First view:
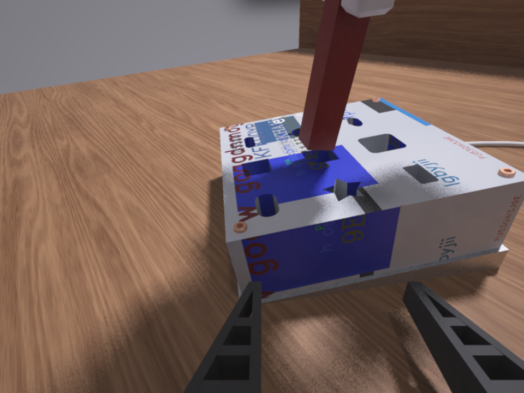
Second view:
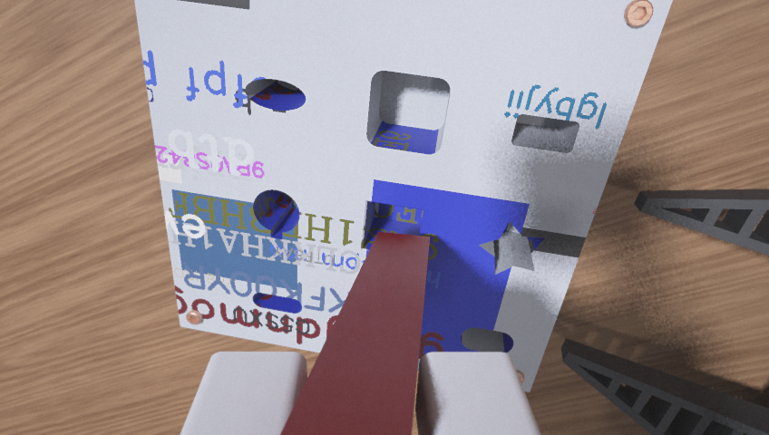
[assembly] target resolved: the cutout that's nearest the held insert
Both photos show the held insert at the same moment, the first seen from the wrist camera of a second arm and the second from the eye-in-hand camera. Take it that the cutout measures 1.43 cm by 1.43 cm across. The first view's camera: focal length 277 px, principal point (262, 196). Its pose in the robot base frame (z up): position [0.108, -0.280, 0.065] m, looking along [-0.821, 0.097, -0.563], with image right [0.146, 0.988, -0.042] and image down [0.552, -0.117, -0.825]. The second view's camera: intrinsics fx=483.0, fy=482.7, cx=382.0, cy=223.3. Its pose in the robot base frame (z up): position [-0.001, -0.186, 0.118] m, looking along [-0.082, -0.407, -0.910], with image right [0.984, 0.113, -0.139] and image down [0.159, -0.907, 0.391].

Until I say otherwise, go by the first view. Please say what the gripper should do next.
Tilt the held insert's rear end 14° left and 4° to the near side, pivoting on its tip. Twist it 4° clockwise, as seen from its rear end. Shift the held insert 1.5 mm right and 4.6 mm to the far side. Then guide it straight in.
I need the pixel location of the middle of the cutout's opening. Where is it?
(319, 155)
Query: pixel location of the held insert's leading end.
(315, 144)
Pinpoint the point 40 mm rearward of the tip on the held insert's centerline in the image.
(338, 44)
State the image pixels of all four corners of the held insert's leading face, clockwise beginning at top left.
(298, 138), (323, 139), (334, 150), (307, 150)
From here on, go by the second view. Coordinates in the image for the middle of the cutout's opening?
(391, 230)
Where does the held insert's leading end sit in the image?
(402, 258)
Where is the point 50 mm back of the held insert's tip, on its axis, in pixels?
(374, 366)
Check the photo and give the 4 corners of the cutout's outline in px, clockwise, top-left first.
(367, 201), (423, 210), (415, 258), (362, 249)
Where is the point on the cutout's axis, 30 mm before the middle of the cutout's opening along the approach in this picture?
(372, 302)
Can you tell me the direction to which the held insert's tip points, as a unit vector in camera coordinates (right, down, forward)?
[0.12, -0.25, 0.96]
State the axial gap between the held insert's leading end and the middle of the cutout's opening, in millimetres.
7.9 mm
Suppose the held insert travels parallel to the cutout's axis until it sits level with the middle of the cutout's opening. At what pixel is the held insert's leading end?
(405, 242)
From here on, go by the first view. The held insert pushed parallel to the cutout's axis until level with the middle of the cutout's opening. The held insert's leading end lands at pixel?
(316, 159)
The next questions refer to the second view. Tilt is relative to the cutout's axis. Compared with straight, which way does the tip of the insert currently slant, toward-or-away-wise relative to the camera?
Away from the camera
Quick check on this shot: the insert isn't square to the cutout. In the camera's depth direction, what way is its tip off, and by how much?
Away from the camera, 14°
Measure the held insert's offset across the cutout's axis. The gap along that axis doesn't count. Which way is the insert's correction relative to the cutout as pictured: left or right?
Left
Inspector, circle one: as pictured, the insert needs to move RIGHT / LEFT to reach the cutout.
Left
